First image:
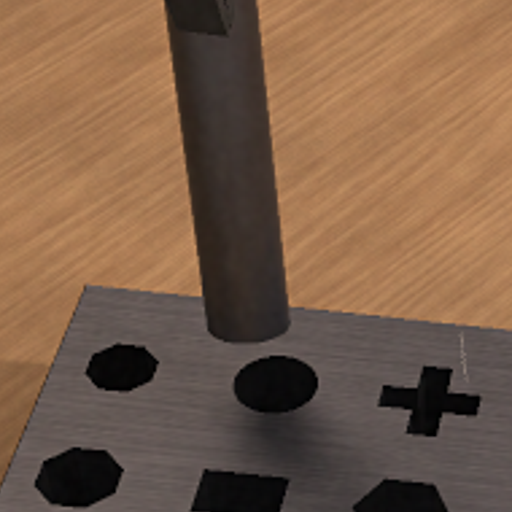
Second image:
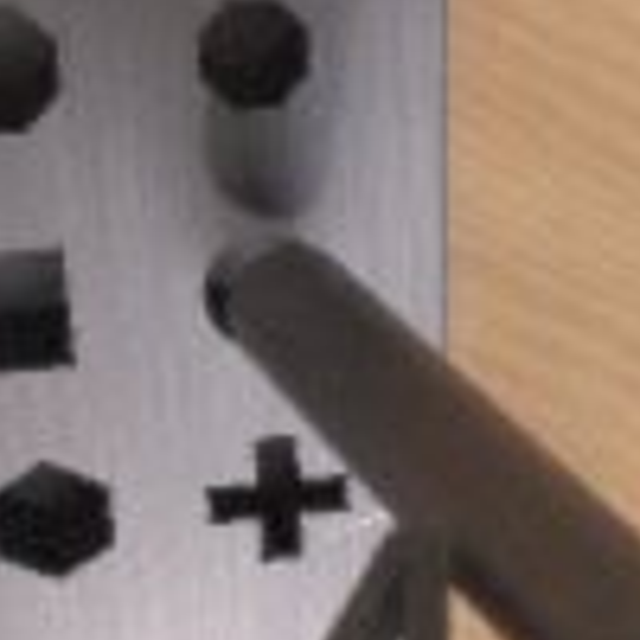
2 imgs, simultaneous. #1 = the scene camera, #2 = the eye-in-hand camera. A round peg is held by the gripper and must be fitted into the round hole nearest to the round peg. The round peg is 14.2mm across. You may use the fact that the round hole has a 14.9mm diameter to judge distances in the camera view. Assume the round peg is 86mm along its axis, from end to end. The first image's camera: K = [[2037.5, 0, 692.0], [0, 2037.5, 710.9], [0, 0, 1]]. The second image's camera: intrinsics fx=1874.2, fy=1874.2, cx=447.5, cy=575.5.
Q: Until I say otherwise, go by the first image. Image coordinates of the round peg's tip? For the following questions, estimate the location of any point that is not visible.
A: (248, 323)
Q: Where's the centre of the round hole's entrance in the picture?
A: (275, 384)
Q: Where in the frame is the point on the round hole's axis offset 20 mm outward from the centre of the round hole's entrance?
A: (263, 296)
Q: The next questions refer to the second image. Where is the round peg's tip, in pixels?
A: (289, 306)
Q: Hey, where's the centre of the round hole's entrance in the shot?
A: (267, 292)
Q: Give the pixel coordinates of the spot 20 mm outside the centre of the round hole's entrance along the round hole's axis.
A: (289, 367)
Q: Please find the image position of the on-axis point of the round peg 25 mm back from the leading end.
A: (375, 392)
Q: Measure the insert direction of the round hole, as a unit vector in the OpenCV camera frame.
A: [-0.20, -0.53, 0.83]
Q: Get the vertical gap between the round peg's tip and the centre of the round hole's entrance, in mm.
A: 12
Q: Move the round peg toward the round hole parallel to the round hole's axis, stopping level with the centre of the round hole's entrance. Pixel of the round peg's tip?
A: (276, 261)
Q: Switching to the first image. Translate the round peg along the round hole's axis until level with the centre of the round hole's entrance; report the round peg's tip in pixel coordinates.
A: (256, 377)
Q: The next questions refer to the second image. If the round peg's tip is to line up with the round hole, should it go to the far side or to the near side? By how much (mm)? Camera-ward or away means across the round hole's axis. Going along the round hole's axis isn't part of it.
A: 3 mm to the far side
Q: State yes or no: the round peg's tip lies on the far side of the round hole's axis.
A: No
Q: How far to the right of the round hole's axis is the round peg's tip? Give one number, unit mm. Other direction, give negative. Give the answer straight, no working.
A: 2
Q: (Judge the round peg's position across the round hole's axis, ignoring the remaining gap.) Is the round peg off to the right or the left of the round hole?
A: It's off to the right.
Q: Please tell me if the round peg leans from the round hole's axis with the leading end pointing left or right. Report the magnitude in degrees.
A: 13° left
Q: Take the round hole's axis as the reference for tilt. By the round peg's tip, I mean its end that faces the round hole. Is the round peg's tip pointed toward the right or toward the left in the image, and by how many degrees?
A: Toward the left, 13°
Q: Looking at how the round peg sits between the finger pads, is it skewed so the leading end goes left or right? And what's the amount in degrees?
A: 24° left
